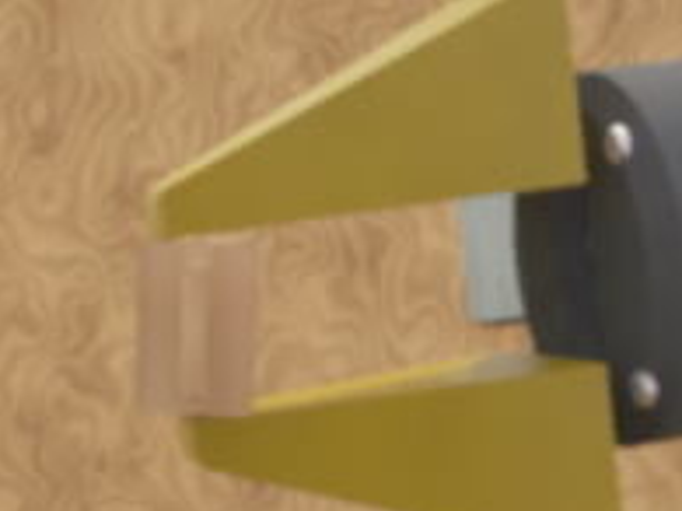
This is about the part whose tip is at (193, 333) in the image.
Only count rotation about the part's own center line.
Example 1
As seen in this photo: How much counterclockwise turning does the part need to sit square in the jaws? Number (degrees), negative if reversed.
+10
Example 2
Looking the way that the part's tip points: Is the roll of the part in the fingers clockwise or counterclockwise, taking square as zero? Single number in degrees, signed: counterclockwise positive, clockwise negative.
+10
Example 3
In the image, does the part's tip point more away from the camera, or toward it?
Toward
